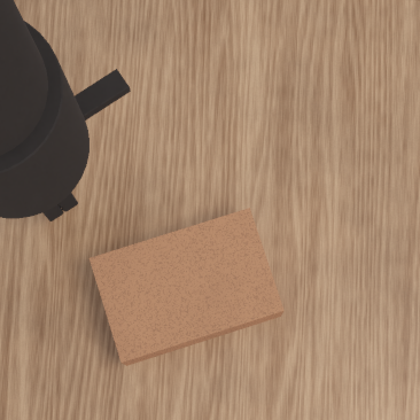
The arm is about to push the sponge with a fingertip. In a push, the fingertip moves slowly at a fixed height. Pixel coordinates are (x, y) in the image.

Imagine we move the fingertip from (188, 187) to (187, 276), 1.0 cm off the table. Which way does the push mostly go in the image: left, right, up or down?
down

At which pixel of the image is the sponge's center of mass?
(187, 288)

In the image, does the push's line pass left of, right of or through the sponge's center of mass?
Through it

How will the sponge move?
It slides along with almost no turn.
